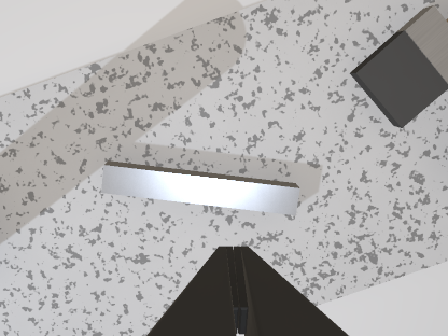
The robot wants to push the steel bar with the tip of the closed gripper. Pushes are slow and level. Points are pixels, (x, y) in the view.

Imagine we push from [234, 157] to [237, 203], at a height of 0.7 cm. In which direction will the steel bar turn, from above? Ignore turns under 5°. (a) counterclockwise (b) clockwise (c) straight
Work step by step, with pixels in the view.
In the view, it goes mostly down.
The center of mass is at [201, 187].
The push's line passes right of the center of mass.
Pushing down, right of the center of mass, turns it clockwise.
Answer: b
